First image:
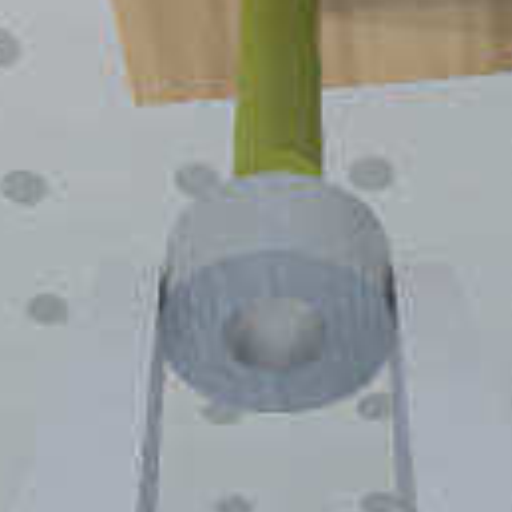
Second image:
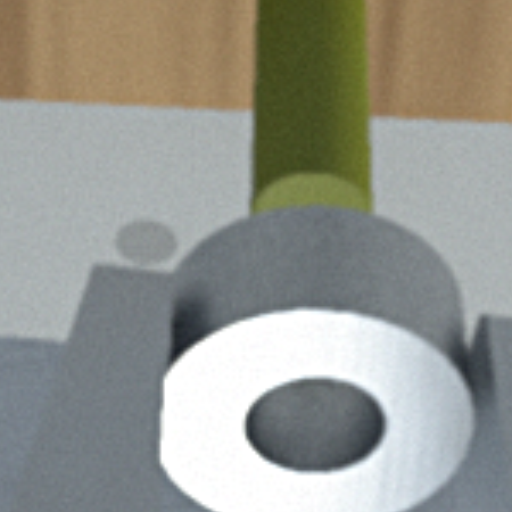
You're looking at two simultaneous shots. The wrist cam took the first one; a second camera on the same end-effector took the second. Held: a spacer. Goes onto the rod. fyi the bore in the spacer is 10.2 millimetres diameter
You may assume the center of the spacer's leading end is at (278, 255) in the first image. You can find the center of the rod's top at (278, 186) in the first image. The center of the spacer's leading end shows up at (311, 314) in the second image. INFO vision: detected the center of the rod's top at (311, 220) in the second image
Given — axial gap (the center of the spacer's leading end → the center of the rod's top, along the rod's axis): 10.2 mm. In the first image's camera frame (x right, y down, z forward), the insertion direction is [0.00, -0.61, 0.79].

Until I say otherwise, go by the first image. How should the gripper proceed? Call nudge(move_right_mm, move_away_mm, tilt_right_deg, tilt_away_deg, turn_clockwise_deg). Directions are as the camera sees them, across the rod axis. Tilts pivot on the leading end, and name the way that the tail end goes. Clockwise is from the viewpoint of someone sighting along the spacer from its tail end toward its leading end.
nudge(0.0, 0.0, 1, 0, 0)
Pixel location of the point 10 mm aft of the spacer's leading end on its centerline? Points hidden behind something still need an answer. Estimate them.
(276, 329)
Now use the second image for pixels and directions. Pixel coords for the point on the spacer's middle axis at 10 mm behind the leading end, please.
(313, 417)
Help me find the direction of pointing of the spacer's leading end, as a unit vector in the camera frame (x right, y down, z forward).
[-0.02, -0.61, 0.79]
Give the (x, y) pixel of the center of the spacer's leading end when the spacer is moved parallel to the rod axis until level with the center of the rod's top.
(311, 219)
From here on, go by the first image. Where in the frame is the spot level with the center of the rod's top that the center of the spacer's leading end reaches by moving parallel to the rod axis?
(278, 186)
